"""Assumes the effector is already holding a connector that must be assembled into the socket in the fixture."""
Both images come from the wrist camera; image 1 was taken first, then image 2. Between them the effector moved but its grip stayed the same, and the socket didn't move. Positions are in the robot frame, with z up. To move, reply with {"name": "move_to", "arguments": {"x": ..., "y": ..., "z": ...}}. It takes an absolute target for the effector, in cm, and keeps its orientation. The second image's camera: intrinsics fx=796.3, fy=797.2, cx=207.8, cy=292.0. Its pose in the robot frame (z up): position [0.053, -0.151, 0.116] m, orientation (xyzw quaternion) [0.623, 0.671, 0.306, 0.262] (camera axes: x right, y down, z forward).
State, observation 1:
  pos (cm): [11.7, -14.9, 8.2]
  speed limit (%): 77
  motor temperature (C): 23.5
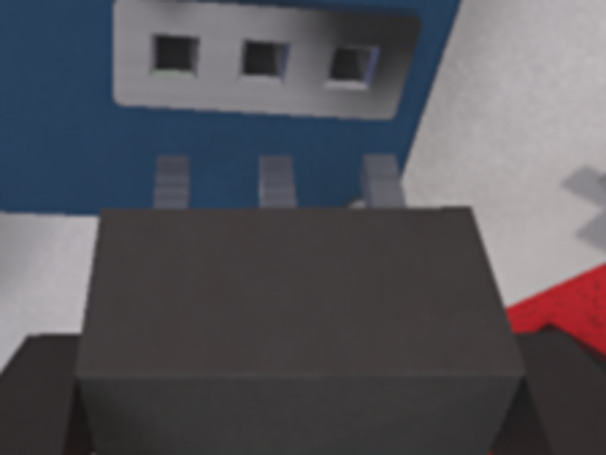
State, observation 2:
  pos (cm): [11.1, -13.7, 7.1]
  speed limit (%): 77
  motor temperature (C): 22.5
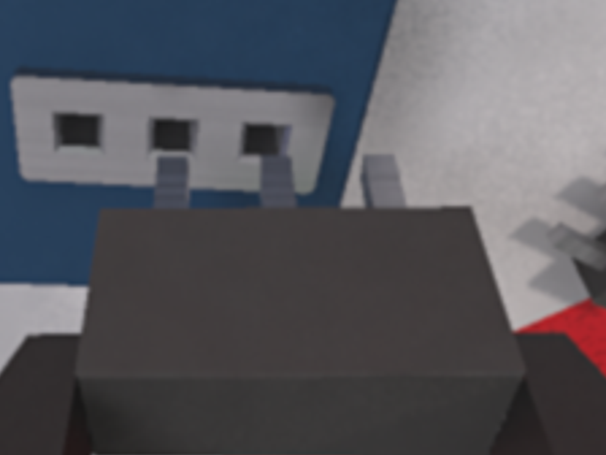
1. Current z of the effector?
7.1

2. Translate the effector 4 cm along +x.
{"name": "move_to", "arguments": {"x": 15.1, "y": -13.7, "z": 7.1}}

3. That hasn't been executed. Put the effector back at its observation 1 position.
{"name": "move_to", "arguments": {"x": 11.7, "y": -14.9, "z": 8.2}}

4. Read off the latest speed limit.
77%
